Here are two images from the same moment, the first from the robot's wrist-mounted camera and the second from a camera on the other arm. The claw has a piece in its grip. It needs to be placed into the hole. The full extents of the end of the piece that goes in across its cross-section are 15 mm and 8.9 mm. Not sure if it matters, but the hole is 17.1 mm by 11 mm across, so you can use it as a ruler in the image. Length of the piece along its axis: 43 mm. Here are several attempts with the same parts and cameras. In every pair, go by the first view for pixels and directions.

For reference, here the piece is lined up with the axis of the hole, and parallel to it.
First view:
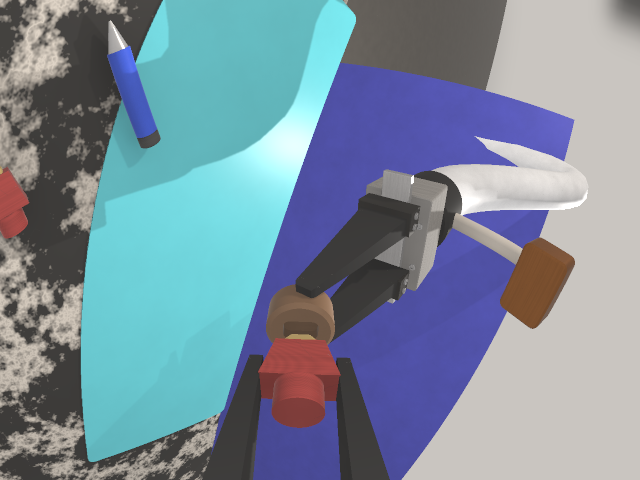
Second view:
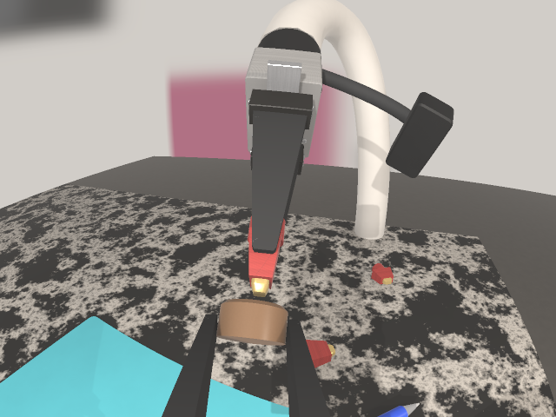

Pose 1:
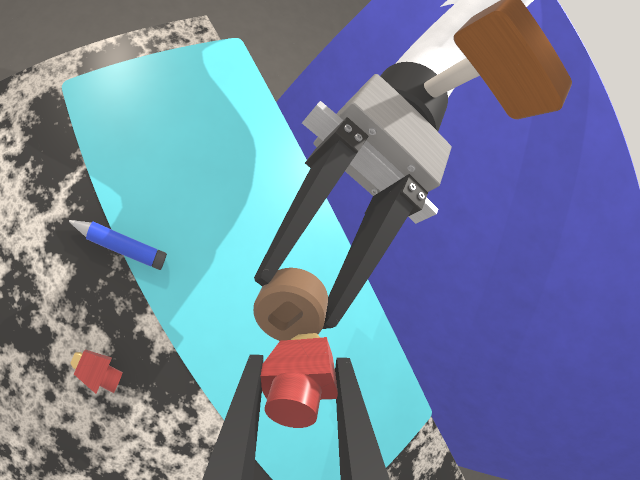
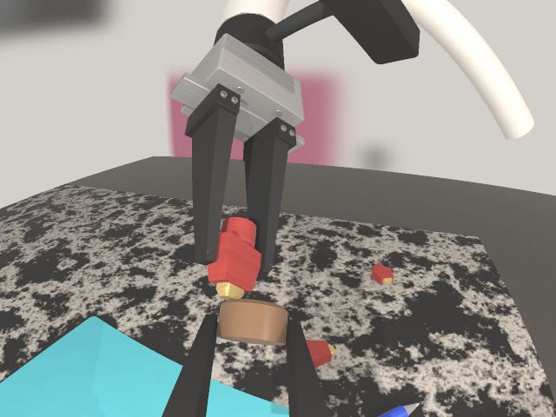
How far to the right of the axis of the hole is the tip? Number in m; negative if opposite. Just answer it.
0.0131

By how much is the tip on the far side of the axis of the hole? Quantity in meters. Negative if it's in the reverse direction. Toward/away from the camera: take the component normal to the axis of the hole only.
0.0075

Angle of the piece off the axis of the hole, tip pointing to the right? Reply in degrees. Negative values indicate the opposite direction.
0

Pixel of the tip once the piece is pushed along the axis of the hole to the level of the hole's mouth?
[309, 335]

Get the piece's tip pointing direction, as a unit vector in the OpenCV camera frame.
[0.13, -0.45, 0.88]

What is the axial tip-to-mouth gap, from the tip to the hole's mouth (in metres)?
0.0021 m

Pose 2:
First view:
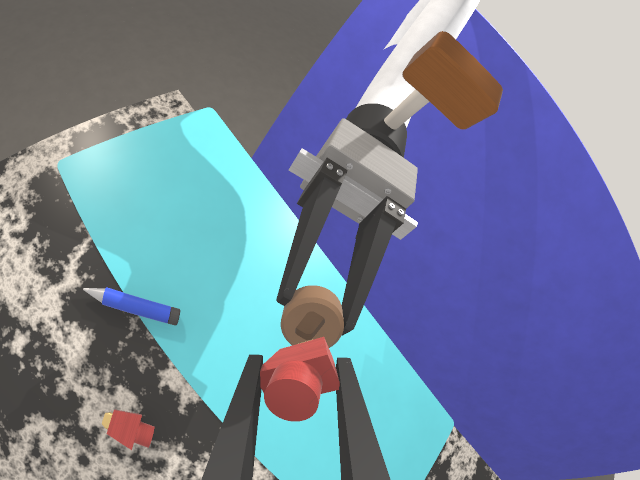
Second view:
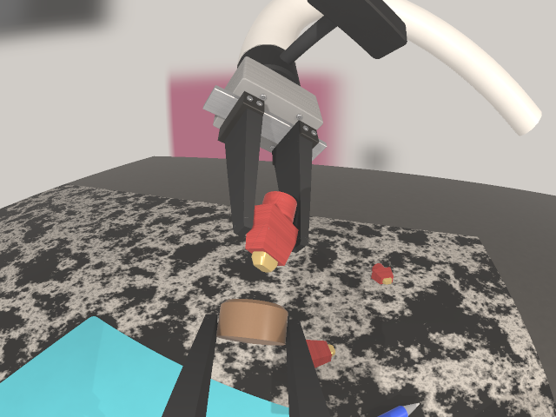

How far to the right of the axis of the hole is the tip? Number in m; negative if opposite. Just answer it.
-0.0002

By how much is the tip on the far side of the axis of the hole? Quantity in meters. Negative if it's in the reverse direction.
-0.0001

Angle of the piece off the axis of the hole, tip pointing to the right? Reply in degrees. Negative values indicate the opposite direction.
7

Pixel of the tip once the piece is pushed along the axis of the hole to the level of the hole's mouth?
[309, 325]

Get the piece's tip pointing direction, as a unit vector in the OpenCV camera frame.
[0.11, -0.17, 0.98]

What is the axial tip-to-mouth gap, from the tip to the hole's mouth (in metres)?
0.0207 m

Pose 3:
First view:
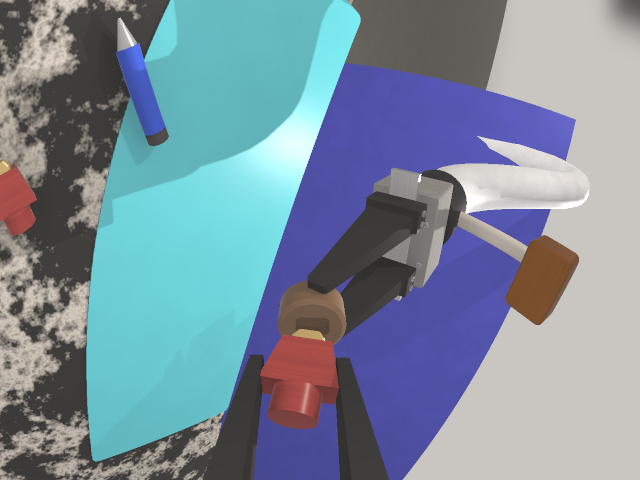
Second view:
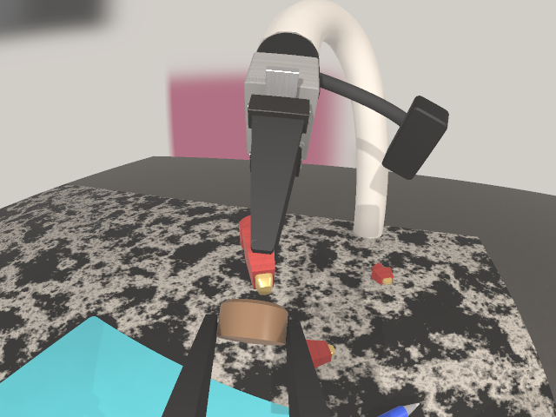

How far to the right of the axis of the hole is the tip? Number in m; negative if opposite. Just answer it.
-0.0014

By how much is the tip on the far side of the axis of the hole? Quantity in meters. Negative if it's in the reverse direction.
-0.0030

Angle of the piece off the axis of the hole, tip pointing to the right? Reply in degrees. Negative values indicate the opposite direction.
9

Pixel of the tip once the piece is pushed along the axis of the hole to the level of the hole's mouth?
[309, 321]

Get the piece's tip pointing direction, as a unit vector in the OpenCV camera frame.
[0.14, -0.61, 0.78]

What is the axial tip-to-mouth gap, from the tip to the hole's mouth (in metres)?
0.0091 m

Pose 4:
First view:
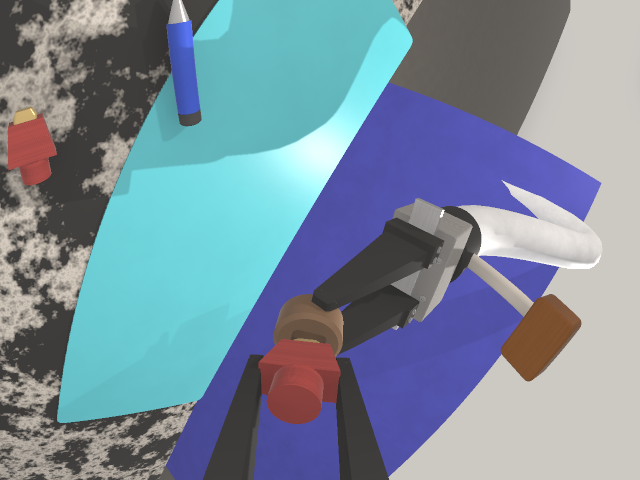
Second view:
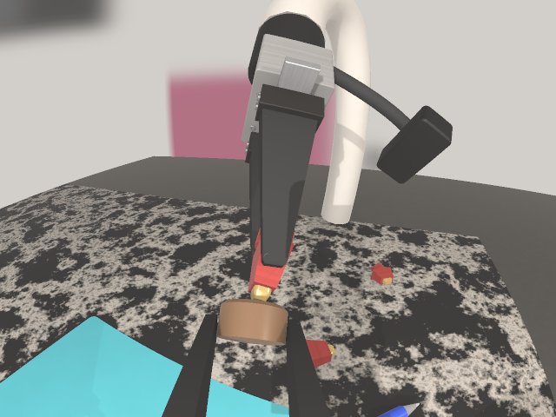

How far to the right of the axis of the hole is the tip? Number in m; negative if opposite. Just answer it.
-0.0005

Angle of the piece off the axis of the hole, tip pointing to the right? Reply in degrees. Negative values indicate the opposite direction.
2

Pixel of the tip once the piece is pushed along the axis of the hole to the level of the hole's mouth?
[307, 341]

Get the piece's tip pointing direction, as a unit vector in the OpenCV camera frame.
[0.08, -0.25, 0.97]

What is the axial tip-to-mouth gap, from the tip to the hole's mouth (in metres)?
0.0026 m

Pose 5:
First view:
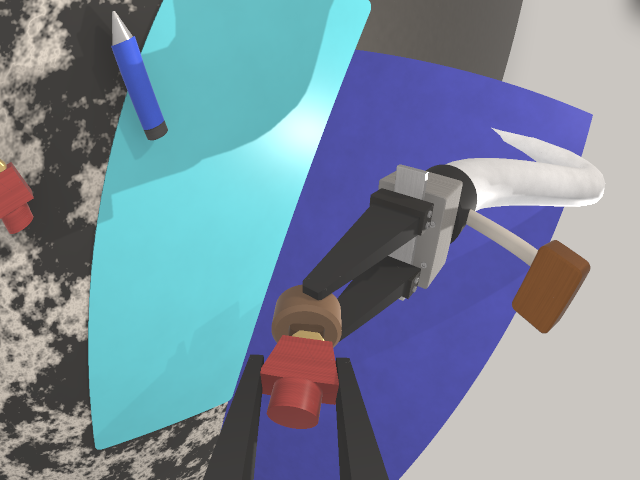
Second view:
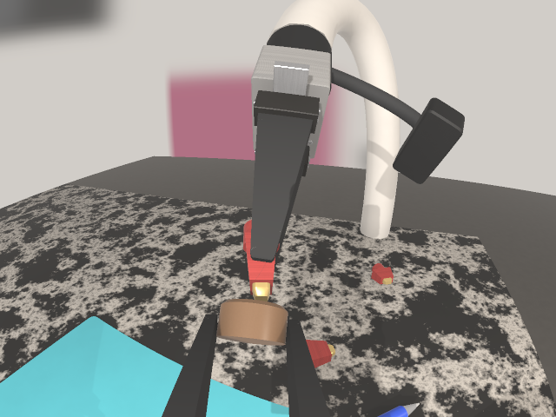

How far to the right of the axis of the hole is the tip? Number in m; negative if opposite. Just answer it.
0.0013

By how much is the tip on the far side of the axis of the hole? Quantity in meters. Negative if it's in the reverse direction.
-0.0014

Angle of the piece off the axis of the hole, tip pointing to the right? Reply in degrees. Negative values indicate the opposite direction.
6

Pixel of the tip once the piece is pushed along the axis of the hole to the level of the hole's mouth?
[309, 330]

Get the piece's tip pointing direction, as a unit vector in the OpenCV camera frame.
[0.13, -0.55, 0.83]

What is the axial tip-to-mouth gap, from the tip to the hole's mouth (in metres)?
0.0035 m
